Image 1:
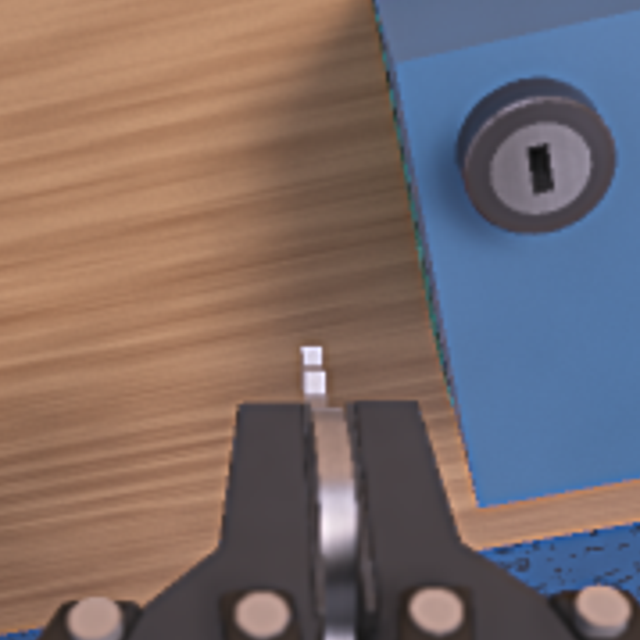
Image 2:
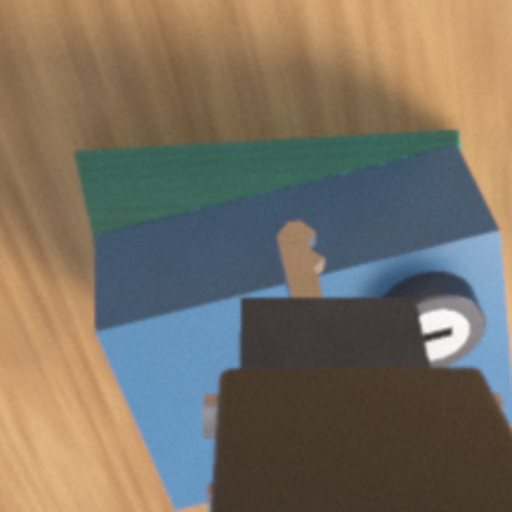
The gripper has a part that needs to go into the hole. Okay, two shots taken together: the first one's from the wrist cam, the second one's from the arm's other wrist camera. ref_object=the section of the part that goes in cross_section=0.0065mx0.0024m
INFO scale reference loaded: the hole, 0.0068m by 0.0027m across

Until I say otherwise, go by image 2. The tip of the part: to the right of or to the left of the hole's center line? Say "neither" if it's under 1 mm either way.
Left
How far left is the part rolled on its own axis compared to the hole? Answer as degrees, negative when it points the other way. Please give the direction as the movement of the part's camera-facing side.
-12
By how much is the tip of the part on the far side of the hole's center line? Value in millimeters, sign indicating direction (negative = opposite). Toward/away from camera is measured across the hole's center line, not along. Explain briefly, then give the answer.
Image 2: tip at (294, 227), hole at (435, 335)
Image 1: tip at (310, 352), hole at (540, 169)
Let g be the gap along the axis, d the offset away from image 2's camera, and s the offset to the right in image 2
s ≈ -17.2 mm
In image 2 it looks -23.5 mm out along the axis: 0.76 g + 0.65 d + 0.04 s = -23.5
In image 1 it looks -37.7 mm across the axis (right is positive): 0.98 d + 0.19 s = -37.7
Solving: g = 0.0 mm, d = -35.1 mm
=> -35.1
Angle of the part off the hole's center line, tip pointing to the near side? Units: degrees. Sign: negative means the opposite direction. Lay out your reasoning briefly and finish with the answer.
If it were straight, the part would be seen about 41° from end-on
It's seen about 42° from end-on
Its back end leans 42 - 41 = 1° to the far side, so its tip points to the near side
=> 1
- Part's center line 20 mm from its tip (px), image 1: (321, 444)
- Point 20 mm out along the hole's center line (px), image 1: (578, 247)
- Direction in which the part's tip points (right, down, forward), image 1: [-0.04, -0.49, 0.87]
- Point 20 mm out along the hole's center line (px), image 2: (467, 422)
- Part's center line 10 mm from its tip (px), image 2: (304, 269)
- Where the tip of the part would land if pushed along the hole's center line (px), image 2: (294, 226)
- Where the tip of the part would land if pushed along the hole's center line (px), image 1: (310, 351)
